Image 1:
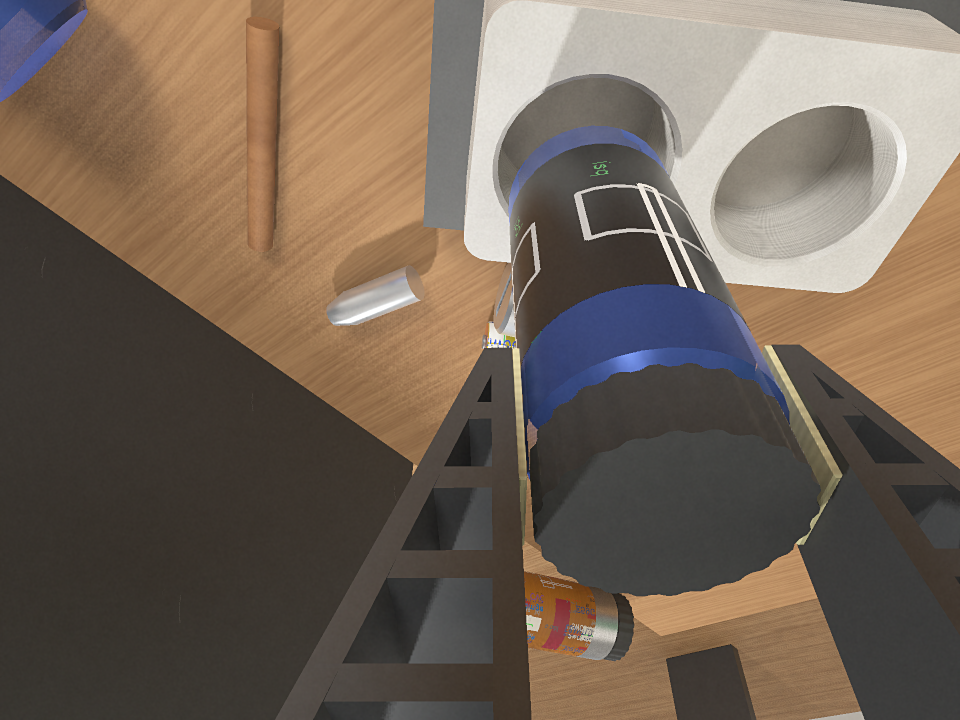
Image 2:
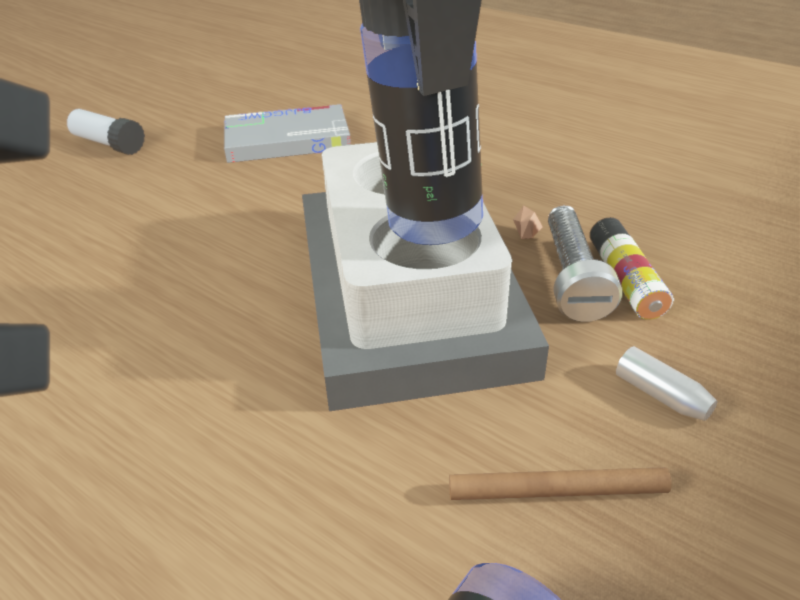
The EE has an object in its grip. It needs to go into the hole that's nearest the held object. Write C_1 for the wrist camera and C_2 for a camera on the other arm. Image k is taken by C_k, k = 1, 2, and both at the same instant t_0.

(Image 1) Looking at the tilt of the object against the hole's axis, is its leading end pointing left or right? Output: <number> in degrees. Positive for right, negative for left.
-1

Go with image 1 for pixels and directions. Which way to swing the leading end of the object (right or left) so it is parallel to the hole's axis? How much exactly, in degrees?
1° right

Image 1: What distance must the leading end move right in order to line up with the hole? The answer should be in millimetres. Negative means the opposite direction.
+1.5

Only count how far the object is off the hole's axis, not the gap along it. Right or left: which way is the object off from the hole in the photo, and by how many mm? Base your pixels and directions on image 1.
Left, 1.5 mm

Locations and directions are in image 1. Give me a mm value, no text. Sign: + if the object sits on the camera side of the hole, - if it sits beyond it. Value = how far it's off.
-4.7

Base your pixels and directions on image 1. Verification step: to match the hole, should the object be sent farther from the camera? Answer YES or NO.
NO

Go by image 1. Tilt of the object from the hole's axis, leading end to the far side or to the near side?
far side

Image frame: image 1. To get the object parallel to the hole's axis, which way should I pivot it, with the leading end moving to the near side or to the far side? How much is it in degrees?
5° to the near side
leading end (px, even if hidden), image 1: [586, 201]
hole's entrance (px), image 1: [585, 170]
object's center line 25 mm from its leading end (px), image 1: [600, 251]
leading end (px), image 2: [436, 219]
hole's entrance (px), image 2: [425, 236]
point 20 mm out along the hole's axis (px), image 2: [424, 195]
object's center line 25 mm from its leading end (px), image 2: [431, 168]
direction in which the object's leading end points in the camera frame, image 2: [0.11, 0.76, 0.64]
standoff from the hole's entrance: 7.2 mm
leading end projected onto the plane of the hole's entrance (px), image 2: [435, 234]
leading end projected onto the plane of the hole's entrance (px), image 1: [583, 187]

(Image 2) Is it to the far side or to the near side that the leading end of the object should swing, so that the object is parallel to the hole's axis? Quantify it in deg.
2° to the near side
